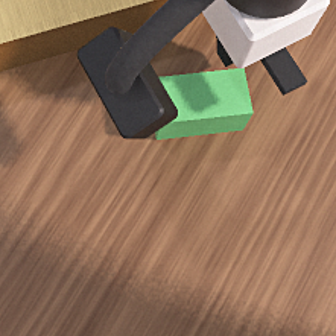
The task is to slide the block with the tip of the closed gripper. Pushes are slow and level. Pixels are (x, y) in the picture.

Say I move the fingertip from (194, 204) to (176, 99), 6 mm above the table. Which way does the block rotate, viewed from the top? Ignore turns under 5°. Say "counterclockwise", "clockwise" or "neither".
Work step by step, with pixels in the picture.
In the picture, it goes mostly up.
The center of mass is at (199, 104). Projected to the push's height, it's at (197, 110).
The push's line passes left of the center of mass.
Pushing up, left of the center of mass, turns it clockwise.
Answer: clockwise
